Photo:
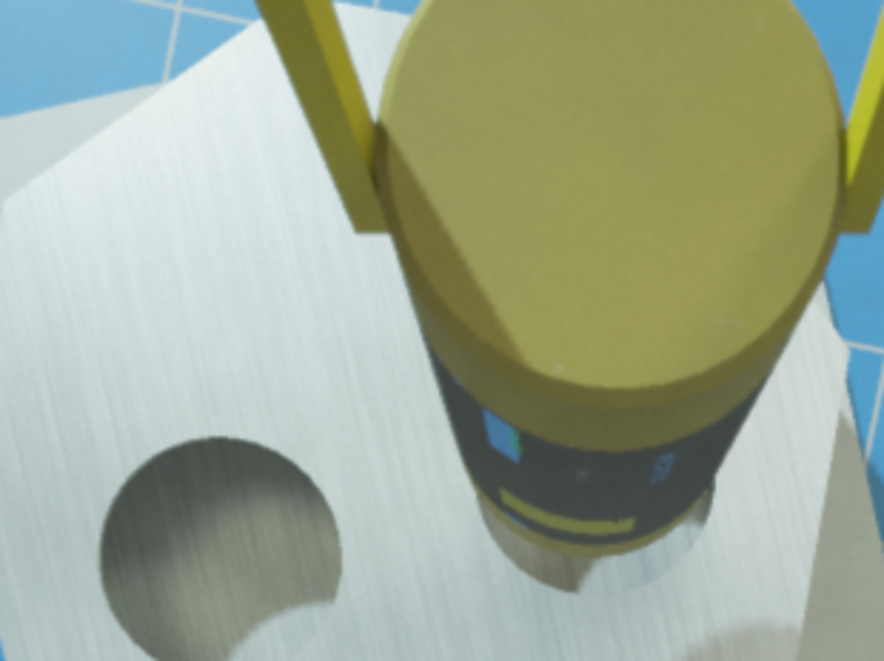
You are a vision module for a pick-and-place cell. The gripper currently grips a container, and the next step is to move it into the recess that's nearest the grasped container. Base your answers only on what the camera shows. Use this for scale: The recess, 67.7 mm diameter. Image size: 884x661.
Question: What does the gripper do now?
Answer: Swing the container's top 3° left and 4° farther from the camera, pivoting on its bottom. Shift the container 1 mm farther from the camera. Then push it straight in.
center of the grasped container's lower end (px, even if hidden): (590, 421)
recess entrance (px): (595, 474)
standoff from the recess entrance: 41 mm
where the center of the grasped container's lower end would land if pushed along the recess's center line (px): (593, 478)
